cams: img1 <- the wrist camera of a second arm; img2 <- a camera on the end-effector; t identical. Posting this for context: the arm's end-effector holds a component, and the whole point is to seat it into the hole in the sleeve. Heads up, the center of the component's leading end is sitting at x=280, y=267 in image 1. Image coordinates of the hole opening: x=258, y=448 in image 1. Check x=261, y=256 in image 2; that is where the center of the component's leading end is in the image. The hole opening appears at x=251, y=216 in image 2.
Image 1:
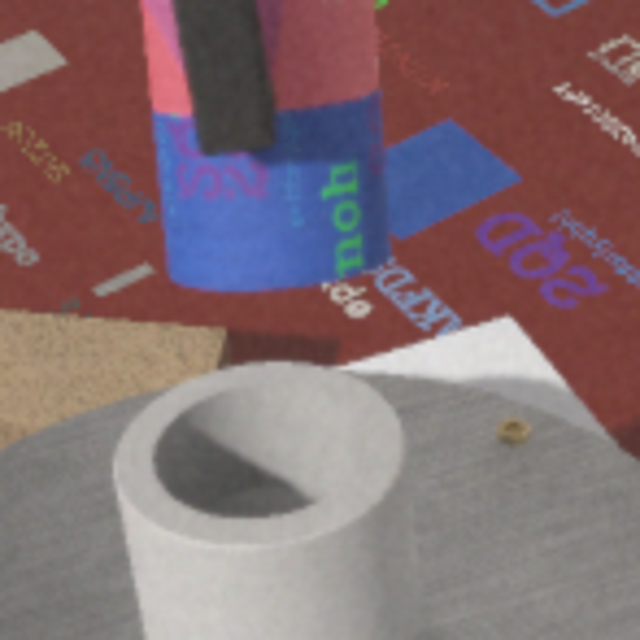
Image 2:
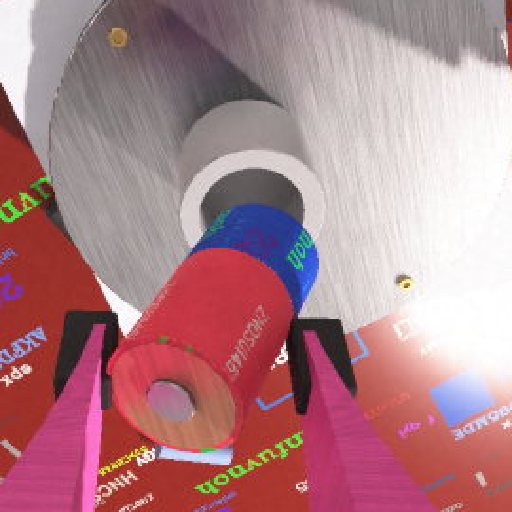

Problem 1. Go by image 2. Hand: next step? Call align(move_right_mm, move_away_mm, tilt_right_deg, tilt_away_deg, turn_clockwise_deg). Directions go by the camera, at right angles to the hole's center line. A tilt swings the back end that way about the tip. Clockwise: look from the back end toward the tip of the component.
align(-1.0, 5.3, 21, 5, 0)
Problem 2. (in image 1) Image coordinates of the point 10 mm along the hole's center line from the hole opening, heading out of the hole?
x=249, y=385
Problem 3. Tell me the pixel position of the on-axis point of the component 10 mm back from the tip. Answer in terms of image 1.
x=272, y=182
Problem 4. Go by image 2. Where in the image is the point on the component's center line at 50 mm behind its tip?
x=172, y=398
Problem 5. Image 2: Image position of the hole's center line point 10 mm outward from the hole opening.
x=254, y=237
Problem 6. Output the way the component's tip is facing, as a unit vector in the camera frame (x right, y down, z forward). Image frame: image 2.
[0.39, -0.58, 0.72]
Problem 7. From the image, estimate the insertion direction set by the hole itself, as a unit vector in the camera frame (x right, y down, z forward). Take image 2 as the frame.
[0.01, -0.64, 0.77]
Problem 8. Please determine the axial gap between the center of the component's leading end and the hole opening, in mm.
26.6 mm
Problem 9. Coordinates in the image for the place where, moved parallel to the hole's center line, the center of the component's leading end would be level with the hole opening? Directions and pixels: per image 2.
x=253, y=197
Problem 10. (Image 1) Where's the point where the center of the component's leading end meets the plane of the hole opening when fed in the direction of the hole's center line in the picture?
x=301, y=444
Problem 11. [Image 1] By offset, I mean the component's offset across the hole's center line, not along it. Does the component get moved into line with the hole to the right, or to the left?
left
